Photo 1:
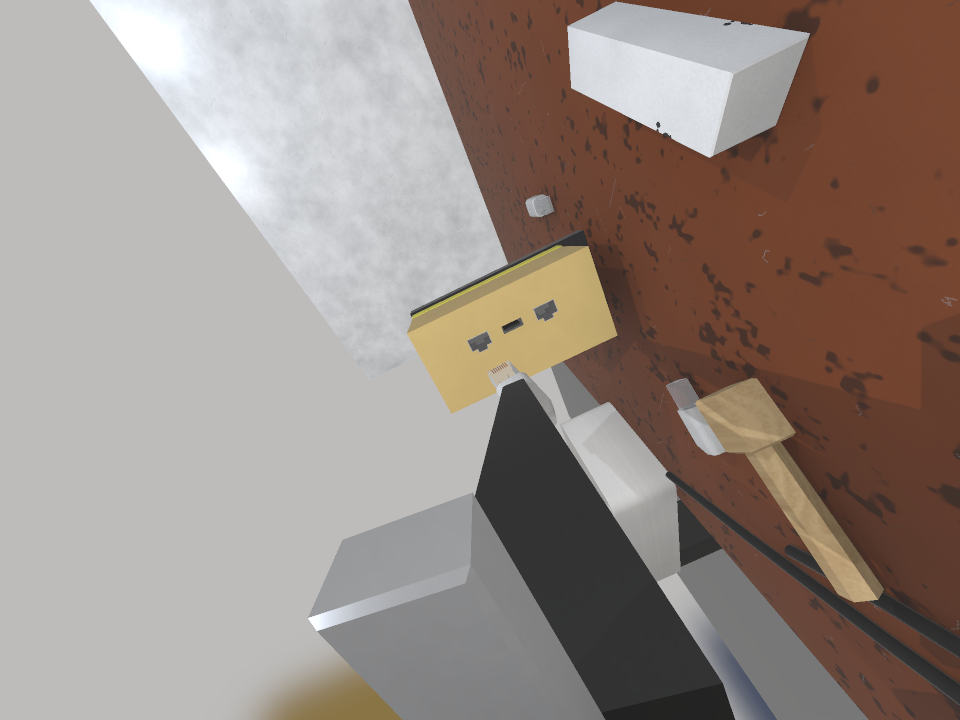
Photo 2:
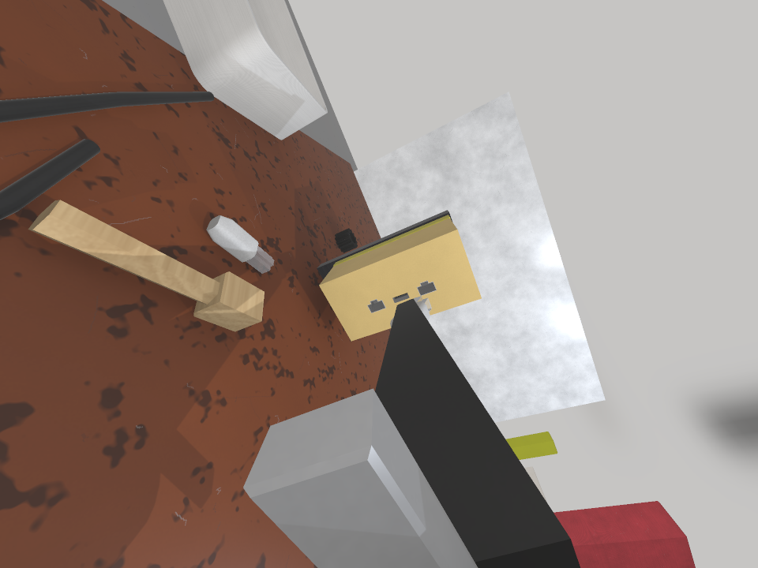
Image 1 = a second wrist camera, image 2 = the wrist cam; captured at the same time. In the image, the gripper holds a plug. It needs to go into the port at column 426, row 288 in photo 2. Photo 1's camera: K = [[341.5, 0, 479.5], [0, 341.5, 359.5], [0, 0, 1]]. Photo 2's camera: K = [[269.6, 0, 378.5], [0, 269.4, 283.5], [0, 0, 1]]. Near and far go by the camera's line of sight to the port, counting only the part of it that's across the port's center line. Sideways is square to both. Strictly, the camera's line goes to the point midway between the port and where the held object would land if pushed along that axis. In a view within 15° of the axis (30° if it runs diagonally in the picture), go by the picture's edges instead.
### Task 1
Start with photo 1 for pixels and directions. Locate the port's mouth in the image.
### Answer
(479, 341)
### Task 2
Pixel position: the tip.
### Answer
(499, 371)
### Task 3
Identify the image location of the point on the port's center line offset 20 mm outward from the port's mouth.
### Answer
(484, 351)
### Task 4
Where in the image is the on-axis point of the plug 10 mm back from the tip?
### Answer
(508, 381)
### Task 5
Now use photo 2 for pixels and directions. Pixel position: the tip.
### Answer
(420, 305)
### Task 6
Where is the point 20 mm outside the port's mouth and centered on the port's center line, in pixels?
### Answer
(428, 301)
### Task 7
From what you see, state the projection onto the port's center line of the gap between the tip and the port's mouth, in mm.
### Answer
35.5
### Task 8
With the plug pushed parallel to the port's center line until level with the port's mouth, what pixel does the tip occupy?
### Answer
(419, 282)
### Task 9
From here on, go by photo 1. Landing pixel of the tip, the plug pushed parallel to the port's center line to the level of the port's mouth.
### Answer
(489, 350)
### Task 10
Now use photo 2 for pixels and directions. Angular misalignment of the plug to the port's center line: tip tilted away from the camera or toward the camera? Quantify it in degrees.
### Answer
Unclear from this view: somewhere between 16° toward and 19° away. A closer look or another angle would help.
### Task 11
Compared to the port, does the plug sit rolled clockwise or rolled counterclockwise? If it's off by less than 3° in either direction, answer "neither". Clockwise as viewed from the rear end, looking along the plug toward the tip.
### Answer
neither
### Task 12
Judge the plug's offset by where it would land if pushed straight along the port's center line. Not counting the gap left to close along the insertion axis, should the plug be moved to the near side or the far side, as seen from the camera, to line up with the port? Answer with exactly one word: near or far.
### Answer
far
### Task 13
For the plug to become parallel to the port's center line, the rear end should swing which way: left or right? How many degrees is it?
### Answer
Can't tell exactly from this view: somewhere between 0° and 35° right. I'd look again from closer, or from another side.
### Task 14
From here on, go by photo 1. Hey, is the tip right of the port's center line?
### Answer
yes
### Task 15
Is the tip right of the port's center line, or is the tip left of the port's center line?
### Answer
right
